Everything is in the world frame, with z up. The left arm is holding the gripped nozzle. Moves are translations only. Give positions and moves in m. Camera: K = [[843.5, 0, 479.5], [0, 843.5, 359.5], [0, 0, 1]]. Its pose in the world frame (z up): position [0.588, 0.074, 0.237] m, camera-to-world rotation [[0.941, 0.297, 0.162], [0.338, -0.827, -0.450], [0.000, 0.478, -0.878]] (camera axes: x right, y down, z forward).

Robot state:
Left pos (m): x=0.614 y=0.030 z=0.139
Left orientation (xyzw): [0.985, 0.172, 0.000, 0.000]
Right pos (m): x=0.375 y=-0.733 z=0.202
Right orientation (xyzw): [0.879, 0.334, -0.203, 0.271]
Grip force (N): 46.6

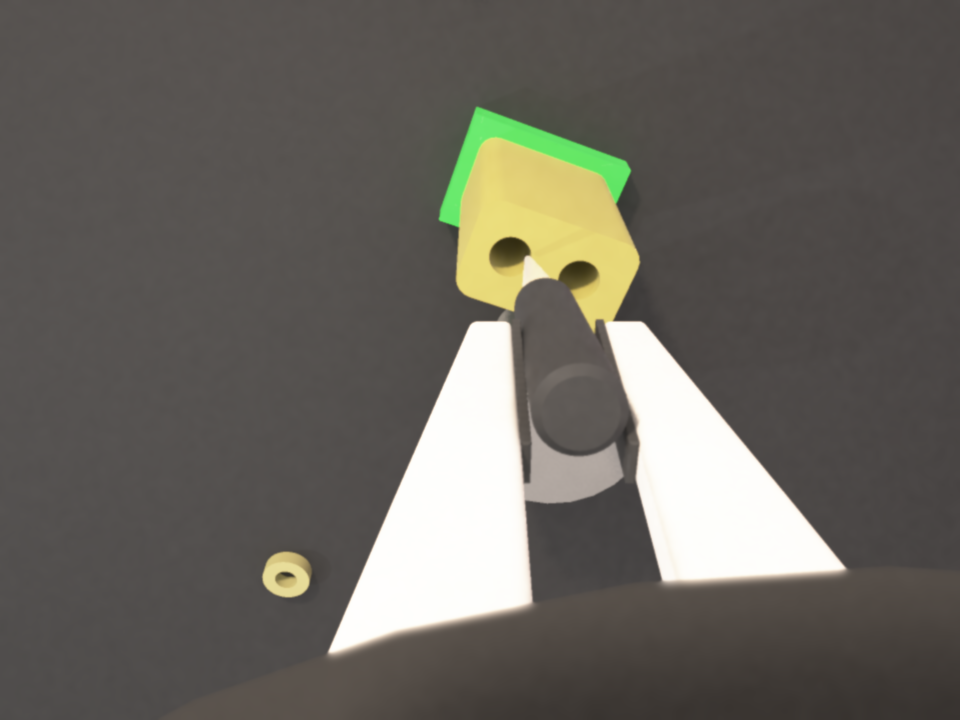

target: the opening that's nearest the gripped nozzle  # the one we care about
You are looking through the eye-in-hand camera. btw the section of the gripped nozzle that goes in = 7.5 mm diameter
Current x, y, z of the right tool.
x=0.375 y=-0.733 z=0.202

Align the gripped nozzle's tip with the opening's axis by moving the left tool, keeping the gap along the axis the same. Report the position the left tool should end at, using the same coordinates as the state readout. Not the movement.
x=0.610 y=0.029 z=0.139

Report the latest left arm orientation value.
[0.985, 0.172, 0.000, 0.000]

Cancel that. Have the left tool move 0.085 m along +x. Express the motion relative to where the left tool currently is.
x=0.085 y=0.000 z=0.000
